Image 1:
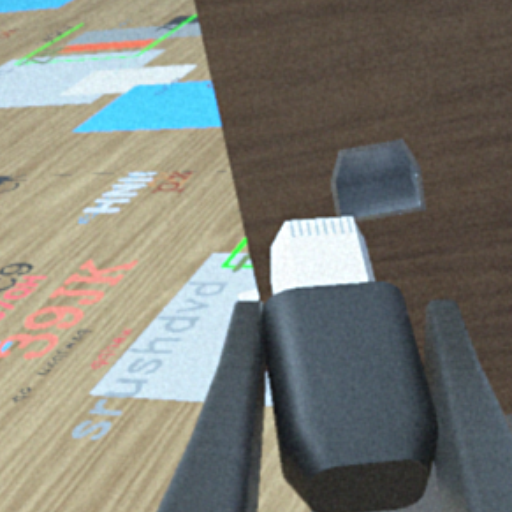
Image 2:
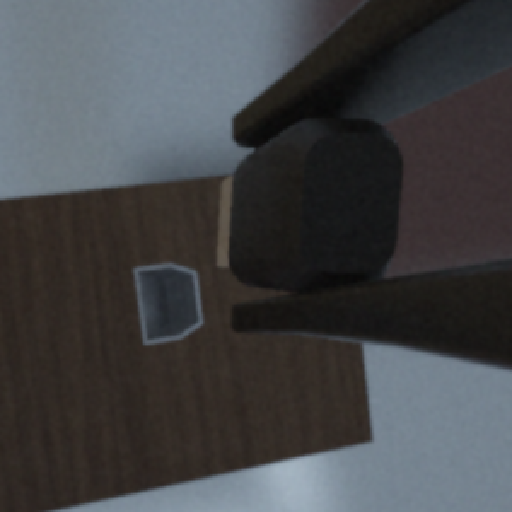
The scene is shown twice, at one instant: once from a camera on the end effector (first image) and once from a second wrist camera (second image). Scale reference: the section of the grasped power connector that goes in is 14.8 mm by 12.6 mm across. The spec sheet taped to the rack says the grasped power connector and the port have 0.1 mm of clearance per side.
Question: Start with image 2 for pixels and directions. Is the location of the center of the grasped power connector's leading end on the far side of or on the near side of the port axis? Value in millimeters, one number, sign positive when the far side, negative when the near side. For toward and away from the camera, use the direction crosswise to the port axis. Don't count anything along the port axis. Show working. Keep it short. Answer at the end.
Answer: Image 2: tip at (254, 225), port at (169, 302)
Image 1: tip at (317, 248), port at (376, 181)
Let g be the gap along the axis, d the offset away from image 2's camera, and s the offset downward in image 2
s ≈ -11.9 mm
In image 2 it looks 15.8 mm out along the axis: 0.41 g + 0.91 d + 0.08 s = 15.8
In image 1 it looks 7.8 mm out along the axis: 0.38 g - 0.92 d + 0.06 s = 7.8
Solving: g = 32.0 mm, d = 4.0 mm
Answer: 4.0
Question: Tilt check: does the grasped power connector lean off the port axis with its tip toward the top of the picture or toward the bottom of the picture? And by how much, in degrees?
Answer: up, 2 degrees
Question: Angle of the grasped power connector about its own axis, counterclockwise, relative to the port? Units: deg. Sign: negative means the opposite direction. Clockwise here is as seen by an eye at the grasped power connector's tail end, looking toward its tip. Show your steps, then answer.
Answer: Across its tip, its midline runs from (252, 267) to (257, 182)
Matched to the port, that would run from (258, 267) to (250, 183)
So it's rolled about 9° clockwise
Answer: -9
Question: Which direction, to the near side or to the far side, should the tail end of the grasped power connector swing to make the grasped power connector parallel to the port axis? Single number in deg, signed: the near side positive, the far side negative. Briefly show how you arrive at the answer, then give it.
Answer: Tip at (254, 225)
30 mm back along its center line: (306, 213)
If it were straight, that would be at (368, 196)
The difference has a component of 57.7 px to the near side
At about 6.3 px/mm, that's 57.7 / 6.3 = 9.2 mm
Its tail end leans asin(9.2 / 30) = 18° that way, so its tip points to the far side
Answer: -18
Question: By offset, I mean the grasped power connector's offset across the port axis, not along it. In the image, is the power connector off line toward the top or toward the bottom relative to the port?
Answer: Toward the top
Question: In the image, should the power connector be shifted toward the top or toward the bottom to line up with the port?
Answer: Toward the bottom
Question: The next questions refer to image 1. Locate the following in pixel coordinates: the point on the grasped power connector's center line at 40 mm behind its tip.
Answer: (359, 447)
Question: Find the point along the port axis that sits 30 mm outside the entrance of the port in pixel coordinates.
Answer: (394, 250)
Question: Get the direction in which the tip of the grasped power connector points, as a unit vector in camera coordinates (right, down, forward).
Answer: [-0.14, -0.71, 0.69]
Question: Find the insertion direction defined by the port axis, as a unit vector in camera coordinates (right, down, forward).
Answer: [-0.05, -0.48, 0.88]
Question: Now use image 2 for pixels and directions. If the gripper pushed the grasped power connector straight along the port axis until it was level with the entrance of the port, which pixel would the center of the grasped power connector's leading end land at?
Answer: (177, 245)
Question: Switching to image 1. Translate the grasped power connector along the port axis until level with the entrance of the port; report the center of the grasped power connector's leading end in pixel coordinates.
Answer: (309, 174)
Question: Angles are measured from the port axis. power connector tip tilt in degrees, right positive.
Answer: -2
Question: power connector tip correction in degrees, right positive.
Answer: 2
